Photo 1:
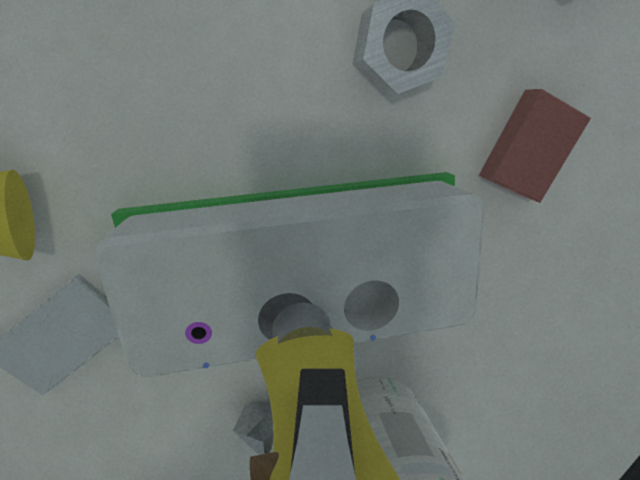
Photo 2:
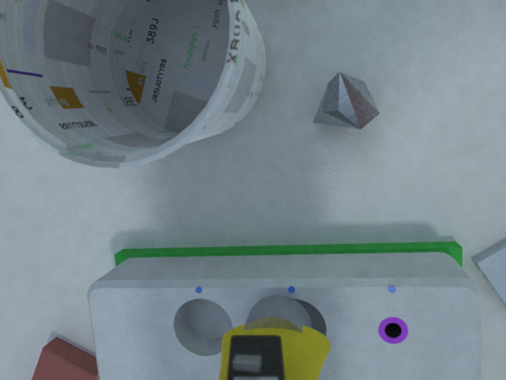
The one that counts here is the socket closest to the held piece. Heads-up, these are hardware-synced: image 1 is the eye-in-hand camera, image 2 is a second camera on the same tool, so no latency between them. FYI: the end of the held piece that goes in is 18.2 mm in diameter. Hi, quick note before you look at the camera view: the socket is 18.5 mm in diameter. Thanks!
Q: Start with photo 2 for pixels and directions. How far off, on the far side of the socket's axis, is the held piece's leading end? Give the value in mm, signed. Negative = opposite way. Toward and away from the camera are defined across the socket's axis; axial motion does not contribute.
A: -1.4

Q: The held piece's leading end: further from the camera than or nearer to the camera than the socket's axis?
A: Nearer

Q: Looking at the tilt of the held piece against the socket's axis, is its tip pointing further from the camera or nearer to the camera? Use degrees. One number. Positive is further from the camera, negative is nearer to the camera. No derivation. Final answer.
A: 0
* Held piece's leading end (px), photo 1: (301, 327)
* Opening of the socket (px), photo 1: (287, 319)
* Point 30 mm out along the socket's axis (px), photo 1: (297, 386)
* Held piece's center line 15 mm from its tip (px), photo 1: (307, 357)
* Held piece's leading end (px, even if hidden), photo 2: (279, 324)
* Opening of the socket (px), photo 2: (294, 329)
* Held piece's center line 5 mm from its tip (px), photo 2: (277, 332)
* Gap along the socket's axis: 1.8 mm
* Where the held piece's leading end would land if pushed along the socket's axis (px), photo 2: (280, 321)
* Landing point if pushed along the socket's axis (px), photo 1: (300, 323)

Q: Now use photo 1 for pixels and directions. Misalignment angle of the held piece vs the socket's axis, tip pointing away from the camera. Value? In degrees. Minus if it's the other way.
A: 0

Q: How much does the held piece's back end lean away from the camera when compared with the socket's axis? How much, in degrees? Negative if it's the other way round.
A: 0
